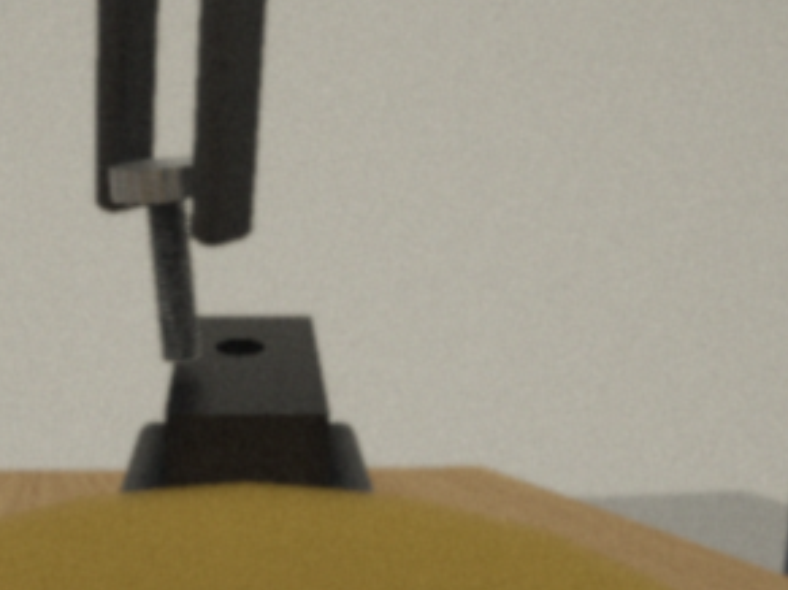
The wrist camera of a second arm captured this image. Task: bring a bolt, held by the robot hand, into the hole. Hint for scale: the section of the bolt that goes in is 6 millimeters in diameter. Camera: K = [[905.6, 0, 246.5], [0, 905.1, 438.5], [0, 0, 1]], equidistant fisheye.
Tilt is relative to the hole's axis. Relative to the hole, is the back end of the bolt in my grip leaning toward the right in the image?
No
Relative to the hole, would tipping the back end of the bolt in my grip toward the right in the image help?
Yes
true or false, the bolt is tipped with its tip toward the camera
true
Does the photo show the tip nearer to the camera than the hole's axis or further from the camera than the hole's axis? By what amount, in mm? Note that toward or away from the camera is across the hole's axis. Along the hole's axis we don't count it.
8 mm nearer
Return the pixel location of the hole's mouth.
(239,346)
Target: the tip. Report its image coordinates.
(181,357)
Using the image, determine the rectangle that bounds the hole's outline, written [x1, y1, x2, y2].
[214, 337, 264, 356]
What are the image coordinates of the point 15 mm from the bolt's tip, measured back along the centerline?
(171,253)
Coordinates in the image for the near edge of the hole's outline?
(240,356)
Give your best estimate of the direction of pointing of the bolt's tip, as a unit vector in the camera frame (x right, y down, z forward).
[0.07, 0.91, 0.40]
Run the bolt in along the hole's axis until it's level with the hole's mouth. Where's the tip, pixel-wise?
(181,369)
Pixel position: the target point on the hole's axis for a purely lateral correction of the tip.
(239,335)
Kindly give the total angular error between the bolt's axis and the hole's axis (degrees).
6
